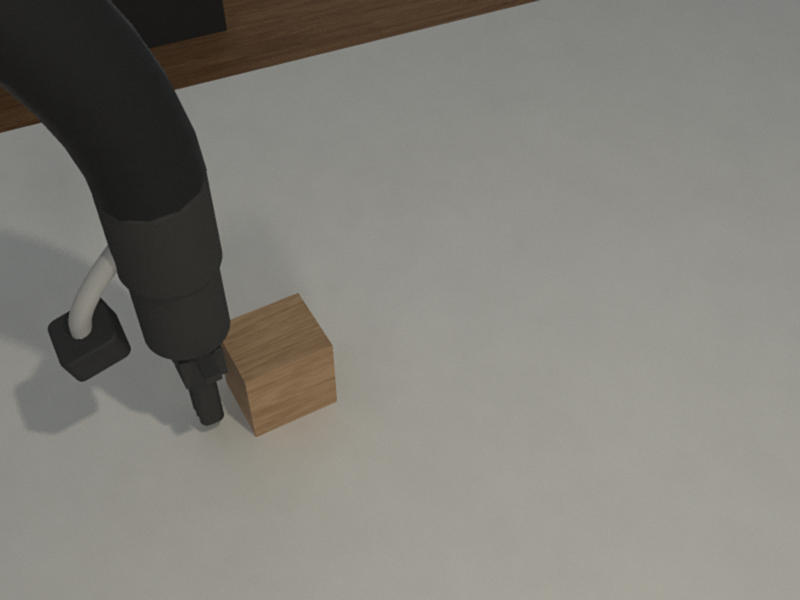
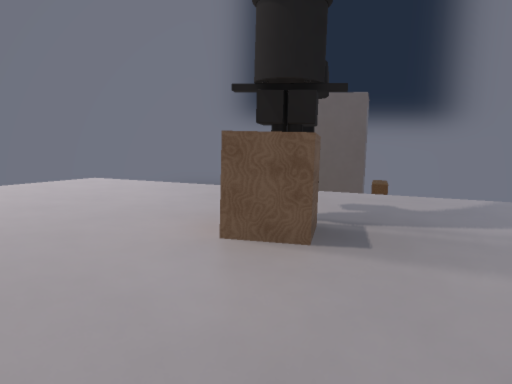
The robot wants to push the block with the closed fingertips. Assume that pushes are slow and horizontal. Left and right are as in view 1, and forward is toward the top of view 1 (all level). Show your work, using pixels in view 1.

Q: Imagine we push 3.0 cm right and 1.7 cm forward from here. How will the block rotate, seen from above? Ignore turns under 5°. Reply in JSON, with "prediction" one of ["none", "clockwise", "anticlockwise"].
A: Center of mass: (277, 364)
Path: (208, 411) to (251, 393)
The line of the push goes through the center of mass.
That leaves almost no lever to turn it.
Answer: {"prediction": "none"}
